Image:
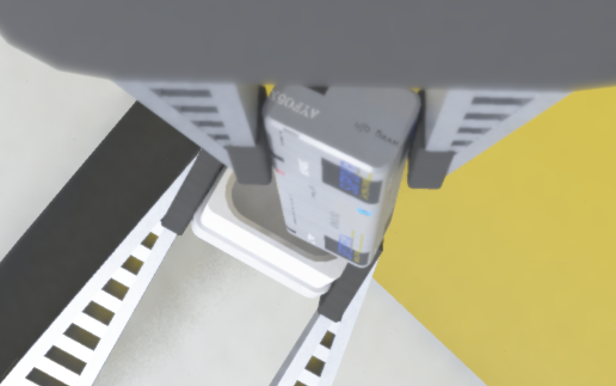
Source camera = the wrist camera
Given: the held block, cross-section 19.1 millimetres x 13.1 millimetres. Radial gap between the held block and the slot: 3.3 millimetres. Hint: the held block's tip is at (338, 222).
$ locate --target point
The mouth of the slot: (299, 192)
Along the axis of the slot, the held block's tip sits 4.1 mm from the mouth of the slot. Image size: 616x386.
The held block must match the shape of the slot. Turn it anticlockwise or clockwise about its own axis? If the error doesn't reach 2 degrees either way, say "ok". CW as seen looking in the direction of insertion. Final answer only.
ok
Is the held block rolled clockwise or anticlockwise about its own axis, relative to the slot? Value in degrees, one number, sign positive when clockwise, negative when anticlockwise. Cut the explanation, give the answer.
-1
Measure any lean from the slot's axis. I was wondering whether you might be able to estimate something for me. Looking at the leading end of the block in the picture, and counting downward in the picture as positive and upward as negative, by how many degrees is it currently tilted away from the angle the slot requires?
+3°
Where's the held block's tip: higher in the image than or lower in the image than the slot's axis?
lower
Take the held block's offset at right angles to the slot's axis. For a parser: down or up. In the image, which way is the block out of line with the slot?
down
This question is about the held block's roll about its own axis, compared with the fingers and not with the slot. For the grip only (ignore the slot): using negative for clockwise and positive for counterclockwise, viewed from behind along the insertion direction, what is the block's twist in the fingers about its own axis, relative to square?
-25°
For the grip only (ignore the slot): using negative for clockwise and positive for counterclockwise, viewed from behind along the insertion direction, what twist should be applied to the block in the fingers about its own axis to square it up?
25°
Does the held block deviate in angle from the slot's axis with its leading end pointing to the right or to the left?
right
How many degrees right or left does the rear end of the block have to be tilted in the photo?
12° right.
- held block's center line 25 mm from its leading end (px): (339, 191)
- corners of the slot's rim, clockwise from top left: (268, 122), (373, 183), (331, 264), (222, 203)
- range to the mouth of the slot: 20.7 cm
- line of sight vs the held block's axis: 13 degrees
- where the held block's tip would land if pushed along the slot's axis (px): (334, 225)
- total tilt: 12 degrees
